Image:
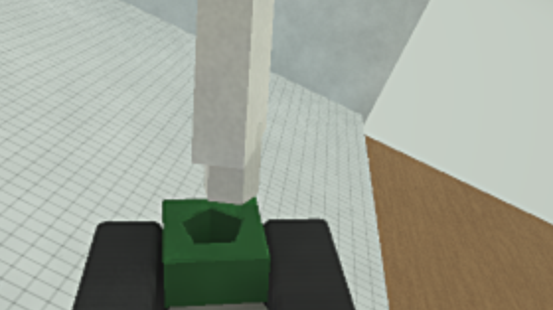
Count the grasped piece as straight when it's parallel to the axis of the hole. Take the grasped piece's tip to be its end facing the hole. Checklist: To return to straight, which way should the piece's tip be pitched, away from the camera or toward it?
The tip should be pitched 13° away from the camera.
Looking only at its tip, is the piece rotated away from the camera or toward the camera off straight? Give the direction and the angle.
Toward the camera, 13°
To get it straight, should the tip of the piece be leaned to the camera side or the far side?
Lean it 13° to the far side.
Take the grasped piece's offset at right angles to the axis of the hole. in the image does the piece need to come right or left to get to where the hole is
left
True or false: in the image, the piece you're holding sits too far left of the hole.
False
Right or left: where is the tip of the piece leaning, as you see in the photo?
left
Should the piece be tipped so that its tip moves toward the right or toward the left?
Its tip should move toward the right.
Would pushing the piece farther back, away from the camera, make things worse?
No
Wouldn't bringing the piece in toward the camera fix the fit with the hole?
No
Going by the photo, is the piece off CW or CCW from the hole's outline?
It's off 17° CW.
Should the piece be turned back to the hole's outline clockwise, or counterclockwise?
counterclockwise
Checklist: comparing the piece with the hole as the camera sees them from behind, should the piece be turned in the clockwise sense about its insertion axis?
No
